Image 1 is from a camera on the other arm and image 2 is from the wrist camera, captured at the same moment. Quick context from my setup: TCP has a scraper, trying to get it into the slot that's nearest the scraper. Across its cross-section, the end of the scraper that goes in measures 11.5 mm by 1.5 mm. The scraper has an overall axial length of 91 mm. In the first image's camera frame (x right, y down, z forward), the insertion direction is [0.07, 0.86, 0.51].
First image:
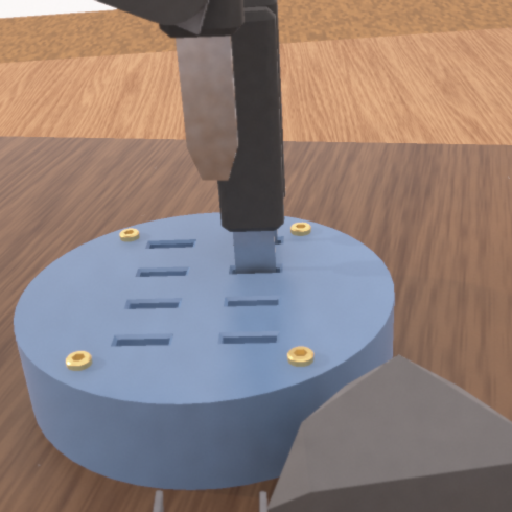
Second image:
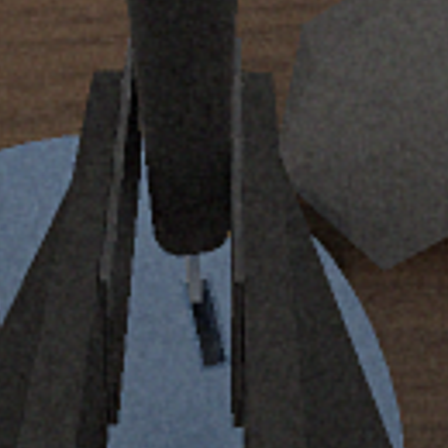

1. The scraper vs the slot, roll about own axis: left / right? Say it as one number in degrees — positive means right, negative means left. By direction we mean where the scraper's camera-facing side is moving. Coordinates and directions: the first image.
-5.3
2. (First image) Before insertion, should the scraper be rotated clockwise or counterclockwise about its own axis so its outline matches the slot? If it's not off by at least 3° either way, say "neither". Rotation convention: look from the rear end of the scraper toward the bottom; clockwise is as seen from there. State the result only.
Counterclockwise
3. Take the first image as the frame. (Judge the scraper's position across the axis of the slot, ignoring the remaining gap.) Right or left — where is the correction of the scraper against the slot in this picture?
Right
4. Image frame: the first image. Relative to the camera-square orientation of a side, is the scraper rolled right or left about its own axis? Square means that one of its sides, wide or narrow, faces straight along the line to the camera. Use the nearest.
Left
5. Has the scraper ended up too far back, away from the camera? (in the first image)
Yes
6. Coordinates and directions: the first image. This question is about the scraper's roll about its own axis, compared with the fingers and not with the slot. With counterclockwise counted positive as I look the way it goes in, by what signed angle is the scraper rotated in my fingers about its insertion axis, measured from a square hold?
9.1°
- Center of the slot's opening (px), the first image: (249, 337)
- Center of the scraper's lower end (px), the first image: (215, 179)
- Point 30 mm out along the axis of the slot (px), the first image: (241, 228)
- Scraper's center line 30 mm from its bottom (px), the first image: (203, 46)
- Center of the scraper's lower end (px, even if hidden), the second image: (190, 276)
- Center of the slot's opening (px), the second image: (205, 320)
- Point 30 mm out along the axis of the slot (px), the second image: (204, 259)
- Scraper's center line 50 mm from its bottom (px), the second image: (182, 115)
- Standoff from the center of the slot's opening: 4.1 cm
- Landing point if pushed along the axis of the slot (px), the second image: (194, 359)
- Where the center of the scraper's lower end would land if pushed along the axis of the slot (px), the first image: (228, 331)
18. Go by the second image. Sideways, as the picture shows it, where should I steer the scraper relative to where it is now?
Further right
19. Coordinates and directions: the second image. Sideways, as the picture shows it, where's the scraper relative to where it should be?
Too far left
